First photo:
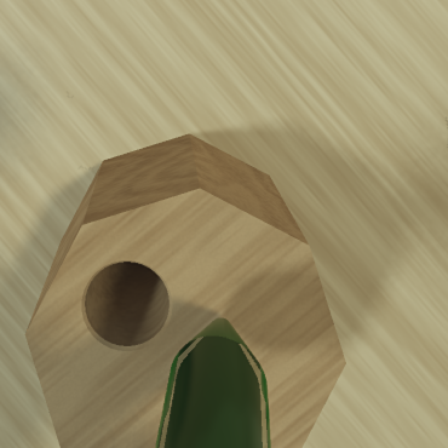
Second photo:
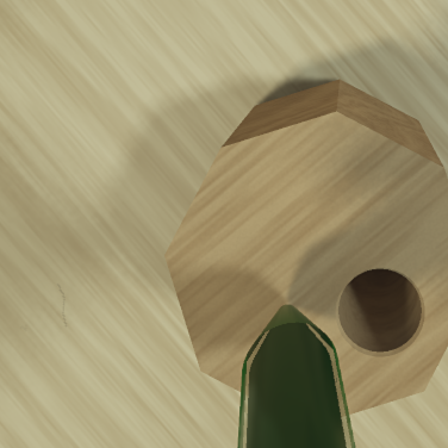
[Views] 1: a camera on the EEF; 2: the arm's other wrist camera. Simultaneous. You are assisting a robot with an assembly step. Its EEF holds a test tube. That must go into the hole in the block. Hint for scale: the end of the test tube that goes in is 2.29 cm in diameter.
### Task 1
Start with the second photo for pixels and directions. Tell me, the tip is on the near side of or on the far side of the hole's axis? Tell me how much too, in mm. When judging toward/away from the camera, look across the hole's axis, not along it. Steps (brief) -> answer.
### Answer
The second photo: tip at (287, 314), hole at (380, 312)
The first photo: tip at (221, 328), hole at (127, 305)
Let g be the gap along the axis, d the offset away from the second photo's camera, and s the offset to the right in the second photo
s ≈ -26.2 mm
In the second photo it looks -1.6 mm out along the axis: 0.54 g + 0.83 d + 0.12 s = -1.6
In the first photo it looks 2.9 mm out along the axis: 0.53 g - 0.84 d + 0.05 s = 2.9
Solving: g = 5.4 mm, d = -1.6 mm
Final answer: near side, 1.6 mm
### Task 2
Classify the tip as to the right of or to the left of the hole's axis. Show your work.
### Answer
Tip at (287, 314), hole at (380, 312)
Gap along the axis ≈ 5.3 mm
Pushed straight in, it lands at (289, 302)
Its miss has a component of 91.3 px left
Scale that way ≈ 3.48 px/mm
Offset = 91.3 / 3.48 = 26.2 mm
Final answer: left
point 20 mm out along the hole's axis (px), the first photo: (121, 357)
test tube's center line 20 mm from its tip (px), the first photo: (217, 383)
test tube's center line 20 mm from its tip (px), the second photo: (290, 368)
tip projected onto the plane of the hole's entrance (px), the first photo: (219, 315)
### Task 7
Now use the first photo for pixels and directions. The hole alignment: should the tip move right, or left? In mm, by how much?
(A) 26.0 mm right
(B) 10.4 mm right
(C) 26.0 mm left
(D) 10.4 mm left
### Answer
C
